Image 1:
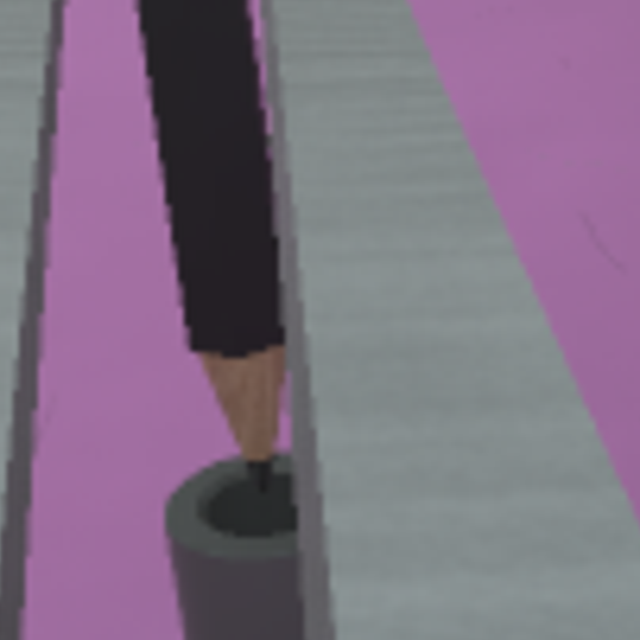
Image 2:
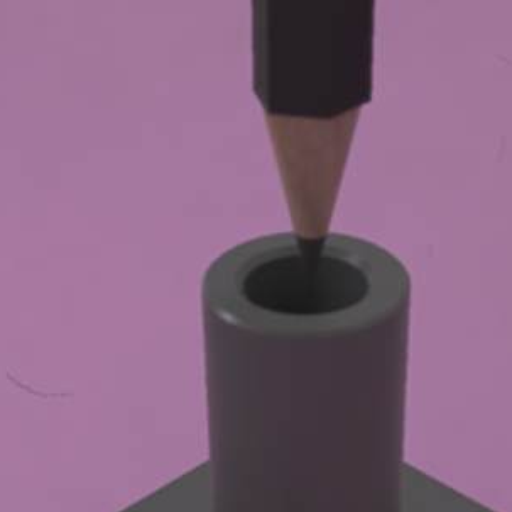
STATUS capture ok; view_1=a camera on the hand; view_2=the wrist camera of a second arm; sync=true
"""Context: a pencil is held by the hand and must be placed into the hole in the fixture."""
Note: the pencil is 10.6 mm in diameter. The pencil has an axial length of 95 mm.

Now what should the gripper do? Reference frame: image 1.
Shift the pencil 0.5 mm nearer to the camera. Then push it straight in.
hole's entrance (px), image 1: (265, 499)
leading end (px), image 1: (264, 490)
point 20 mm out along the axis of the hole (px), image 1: (239, 317)
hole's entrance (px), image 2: (305, 278)
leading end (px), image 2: (310, 271)
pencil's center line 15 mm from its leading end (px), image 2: (311, 121)
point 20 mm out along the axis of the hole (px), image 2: (305, 75)
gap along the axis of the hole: 0.8 mm
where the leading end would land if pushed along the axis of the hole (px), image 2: (310, 278)
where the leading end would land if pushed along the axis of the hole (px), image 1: (265, 496)
